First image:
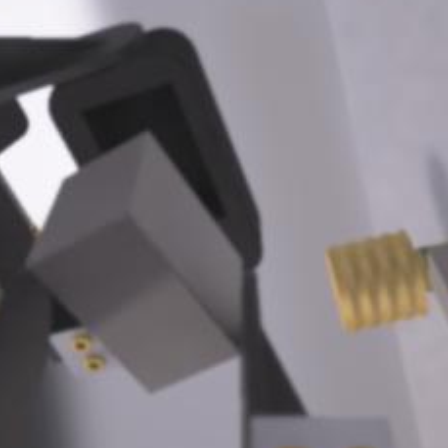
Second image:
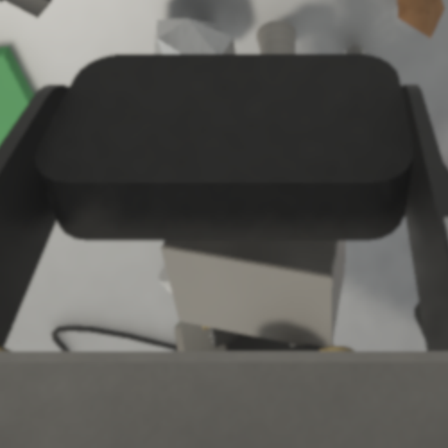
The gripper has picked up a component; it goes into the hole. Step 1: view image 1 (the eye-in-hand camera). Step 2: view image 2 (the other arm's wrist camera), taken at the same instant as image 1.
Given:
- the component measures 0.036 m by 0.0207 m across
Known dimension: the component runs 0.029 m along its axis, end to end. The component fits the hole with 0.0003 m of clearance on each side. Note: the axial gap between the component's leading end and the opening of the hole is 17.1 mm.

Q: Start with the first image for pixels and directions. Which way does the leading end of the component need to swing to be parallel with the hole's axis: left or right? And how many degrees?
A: 0°
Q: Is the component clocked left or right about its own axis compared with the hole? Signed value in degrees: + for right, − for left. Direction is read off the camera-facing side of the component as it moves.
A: -12
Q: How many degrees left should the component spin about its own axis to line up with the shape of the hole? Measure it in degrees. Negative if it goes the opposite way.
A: -12
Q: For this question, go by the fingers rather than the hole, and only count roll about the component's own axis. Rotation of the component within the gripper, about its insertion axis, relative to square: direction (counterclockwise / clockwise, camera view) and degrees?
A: counterclockwise, 32°
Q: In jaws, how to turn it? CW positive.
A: +32°
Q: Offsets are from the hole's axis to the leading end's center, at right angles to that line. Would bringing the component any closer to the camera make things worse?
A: No
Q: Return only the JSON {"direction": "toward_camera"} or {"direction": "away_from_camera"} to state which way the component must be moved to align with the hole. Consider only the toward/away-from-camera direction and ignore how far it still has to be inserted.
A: {"direction": "toward_camera"}
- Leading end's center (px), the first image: (156, 219)
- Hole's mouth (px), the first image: (157, 166)
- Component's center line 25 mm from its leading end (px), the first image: (142, 298)
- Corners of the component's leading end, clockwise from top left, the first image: (62, 176), (148, 129), (241, 258), (162, 295)
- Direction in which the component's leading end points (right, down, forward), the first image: [-0.02, -0.53, 0.85]
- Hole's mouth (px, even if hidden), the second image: (268, 165)
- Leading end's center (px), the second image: (257, 219)
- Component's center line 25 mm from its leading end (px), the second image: (264, 285)
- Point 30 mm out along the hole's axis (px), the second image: (273, 256)
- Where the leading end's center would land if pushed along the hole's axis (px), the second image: (253, 164)
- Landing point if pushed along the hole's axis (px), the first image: (163, 177)
